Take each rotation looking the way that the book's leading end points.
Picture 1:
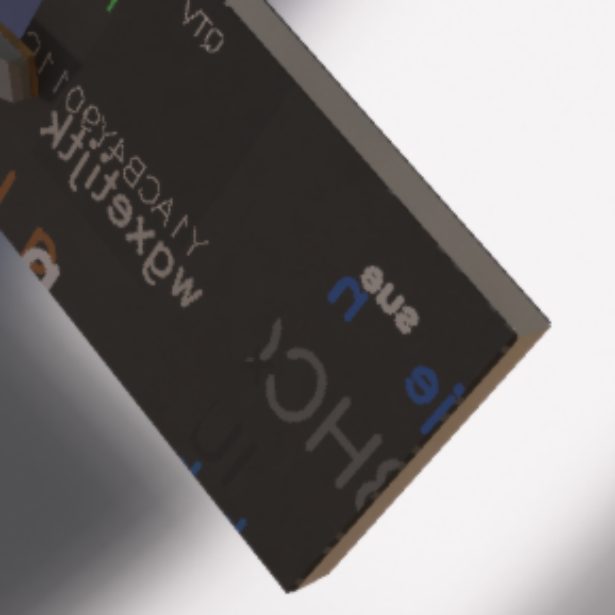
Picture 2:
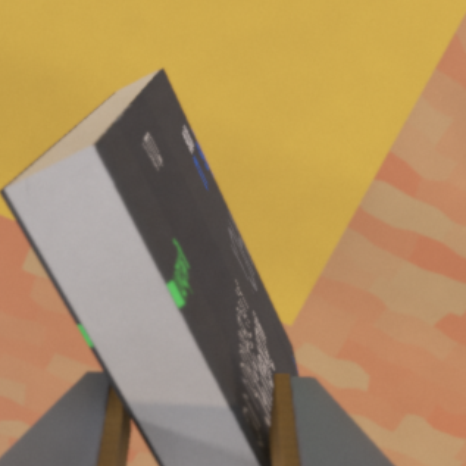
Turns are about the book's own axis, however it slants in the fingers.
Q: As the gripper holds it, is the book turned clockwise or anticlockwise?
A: anticlockwise
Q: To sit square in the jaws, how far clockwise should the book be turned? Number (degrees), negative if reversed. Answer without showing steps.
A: 27.1
